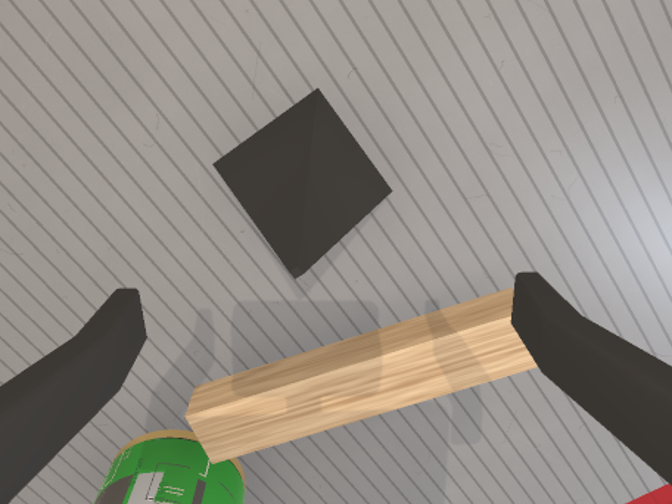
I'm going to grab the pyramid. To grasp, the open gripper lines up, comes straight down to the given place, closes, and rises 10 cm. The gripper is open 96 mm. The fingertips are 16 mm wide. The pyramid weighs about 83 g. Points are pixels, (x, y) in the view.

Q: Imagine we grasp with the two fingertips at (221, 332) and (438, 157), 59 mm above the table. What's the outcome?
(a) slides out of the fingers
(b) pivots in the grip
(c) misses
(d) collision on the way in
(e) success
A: e
